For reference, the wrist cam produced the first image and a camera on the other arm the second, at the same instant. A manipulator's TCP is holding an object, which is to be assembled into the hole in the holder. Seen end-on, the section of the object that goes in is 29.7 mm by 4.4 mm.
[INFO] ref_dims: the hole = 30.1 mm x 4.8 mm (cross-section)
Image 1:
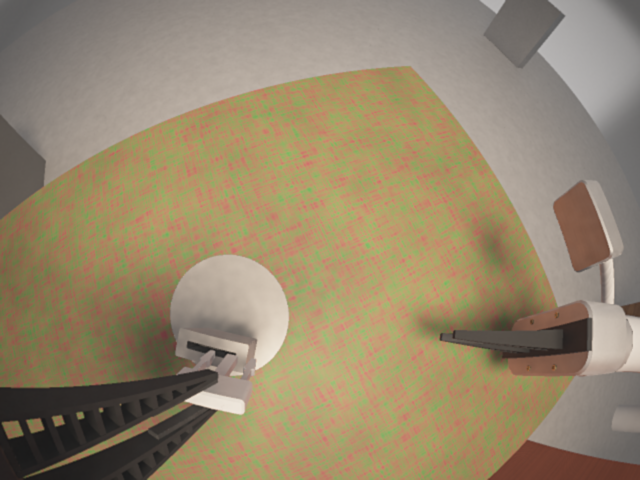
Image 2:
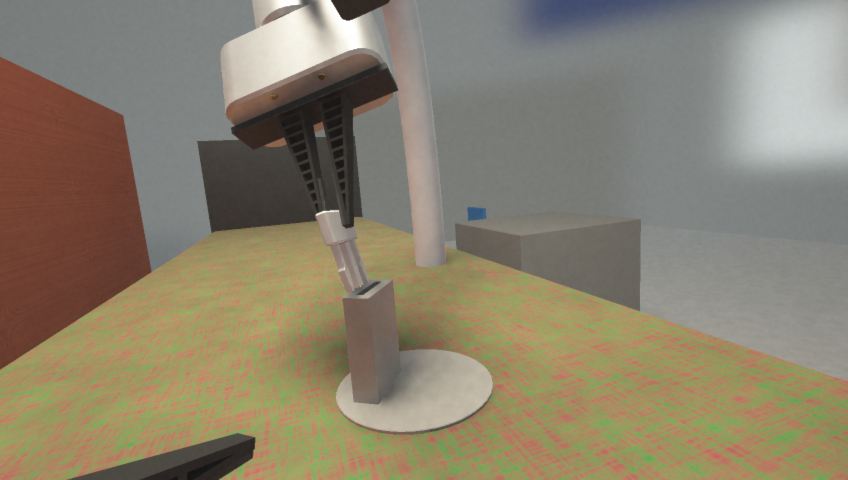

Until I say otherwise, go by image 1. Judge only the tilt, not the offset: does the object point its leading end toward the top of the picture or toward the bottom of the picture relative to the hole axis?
up
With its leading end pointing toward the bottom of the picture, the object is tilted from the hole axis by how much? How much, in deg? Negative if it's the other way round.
-16
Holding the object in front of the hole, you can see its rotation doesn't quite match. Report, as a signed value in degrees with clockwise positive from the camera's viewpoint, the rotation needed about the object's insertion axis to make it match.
+4 degrees
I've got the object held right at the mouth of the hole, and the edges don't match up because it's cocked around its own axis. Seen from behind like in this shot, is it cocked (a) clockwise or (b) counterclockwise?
b
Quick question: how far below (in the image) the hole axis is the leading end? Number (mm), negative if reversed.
+3
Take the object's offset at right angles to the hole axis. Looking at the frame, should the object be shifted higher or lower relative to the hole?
Higher
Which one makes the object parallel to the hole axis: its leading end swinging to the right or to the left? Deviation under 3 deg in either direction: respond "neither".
left
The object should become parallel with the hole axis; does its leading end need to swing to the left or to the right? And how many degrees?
6 deg left
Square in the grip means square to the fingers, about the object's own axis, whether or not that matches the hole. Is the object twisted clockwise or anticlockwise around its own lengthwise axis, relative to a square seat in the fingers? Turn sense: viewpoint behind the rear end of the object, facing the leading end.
clockwise
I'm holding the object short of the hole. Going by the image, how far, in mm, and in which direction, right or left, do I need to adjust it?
14 mm, left
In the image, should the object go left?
Yes
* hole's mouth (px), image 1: [210, 350]
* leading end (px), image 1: [232, 358]
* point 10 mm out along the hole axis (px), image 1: [206, 352]
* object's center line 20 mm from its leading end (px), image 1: [222, 373]
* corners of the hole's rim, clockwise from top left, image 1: [187, 340], [236, 353], [235, 361], [186, 348]
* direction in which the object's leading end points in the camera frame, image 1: [-0.04, 0.04, 1.00]
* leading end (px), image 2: [358, 287]
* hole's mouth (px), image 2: [369, 288]
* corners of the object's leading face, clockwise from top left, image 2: [346, 293], [363, 284], [369, 281], [353, 291]
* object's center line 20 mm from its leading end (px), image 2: [347, 255]
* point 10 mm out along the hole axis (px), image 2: [367, 272]
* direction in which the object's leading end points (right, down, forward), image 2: [0.32, 0.95, 0.01]
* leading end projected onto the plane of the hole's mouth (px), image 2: [359, 294]
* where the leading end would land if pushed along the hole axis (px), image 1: [233, 357]
